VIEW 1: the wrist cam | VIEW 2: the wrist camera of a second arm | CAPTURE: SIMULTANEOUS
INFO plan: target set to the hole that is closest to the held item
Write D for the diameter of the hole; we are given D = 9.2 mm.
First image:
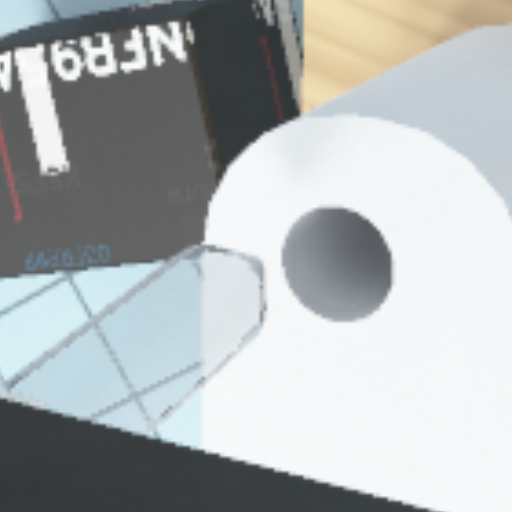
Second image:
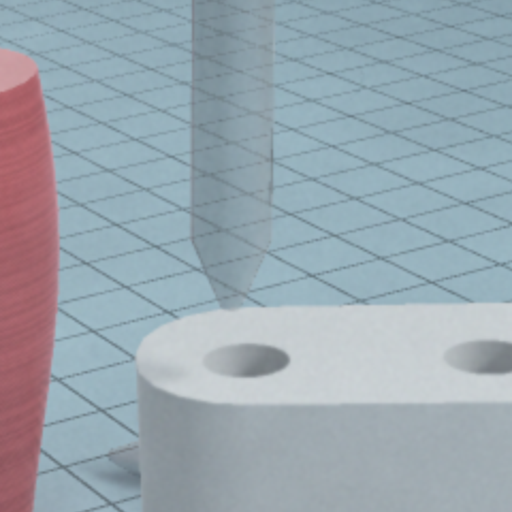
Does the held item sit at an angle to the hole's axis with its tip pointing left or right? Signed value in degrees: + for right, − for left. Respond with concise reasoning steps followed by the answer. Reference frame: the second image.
Tip at [230, 307]
30 mm back along its center line: [233, 18]
If it were straight, that would be at [223, 23]
The difference has a component of 9.5 px right
At about 10.28 px/mm, that's 9.5 / 10.28 = 0.9 mm
Its tail end leans asin(0.9 / 30) = 2° that way, so its tip points left
So: -2
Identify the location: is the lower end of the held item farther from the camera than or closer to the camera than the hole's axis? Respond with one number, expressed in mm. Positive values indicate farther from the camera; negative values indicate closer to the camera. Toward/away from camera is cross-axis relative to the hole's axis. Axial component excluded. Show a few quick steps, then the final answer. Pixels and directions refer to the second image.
The second image: tip at [230, 307], hole at [246, 360]
The first image: tip at [251, 267], hole at [336, 264]
Let g be the gap along the axis, d the offset away from the second image's camera, and s the offset to the right in the second image
s ≈ -1.5 mm
In the second image it looks 5.4 mm out along the axis: 0.92 g + 0.39 d = 5.4
In the first image it looks 5.2 mm out along the axis: 0.48 g - 0.69 d + 0.54 s = 5.2
Solving: g = 7.4 mm, d = -3.6 mm
So: -3.6
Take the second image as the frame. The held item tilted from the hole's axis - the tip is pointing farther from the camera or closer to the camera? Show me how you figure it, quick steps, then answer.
If it were straight, the held item would be seen about 68° from end-on
It's seen about 72° from end-on
Its tail end leans 72 - 68 = 4° farther from the camera, so its tip points closer to the camera
So: closer
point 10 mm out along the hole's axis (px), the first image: [281, 302]
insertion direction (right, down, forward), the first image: [0.51, -0.27, 0.82]
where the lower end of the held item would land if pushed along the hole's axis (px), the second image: [232, 374]
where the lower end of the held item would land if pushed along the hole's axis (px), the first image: [293, 241]
